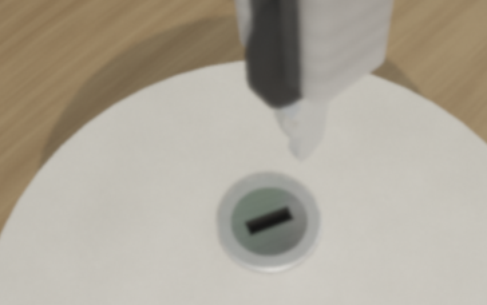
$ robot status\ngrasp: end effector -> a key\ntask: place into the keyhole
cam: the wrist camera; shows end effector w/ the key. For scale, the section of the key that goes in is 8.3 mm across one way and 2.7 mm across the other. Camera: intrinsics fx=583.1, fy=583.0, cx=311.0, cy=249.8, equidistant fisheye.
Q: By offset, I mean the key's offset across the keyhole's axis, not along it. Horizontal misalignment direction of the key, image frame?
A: right
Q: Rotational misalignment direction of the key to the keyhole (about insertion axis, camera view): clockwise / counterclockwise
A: counterclockwise
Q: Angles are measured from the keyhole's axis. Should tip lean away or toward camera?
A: toward
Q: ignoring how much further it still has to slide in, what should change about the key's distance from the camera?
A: make it closer
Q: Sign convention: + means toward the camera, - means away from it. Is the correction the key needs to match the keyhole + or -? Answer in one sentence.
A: The correction is +.
